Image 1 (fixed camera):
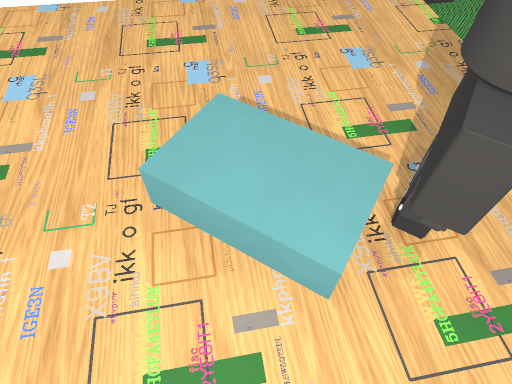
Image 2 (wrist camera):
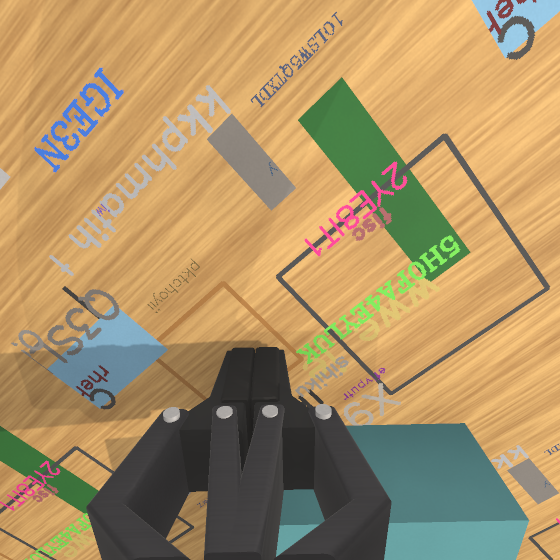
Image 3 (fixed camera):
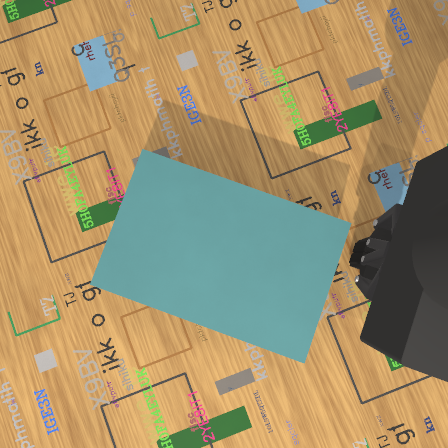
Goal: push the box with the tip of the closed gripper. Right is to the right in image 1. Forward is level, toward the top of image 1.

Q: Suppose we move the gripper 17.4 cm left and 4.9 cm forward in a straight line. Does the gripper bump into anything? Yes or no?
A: Yes
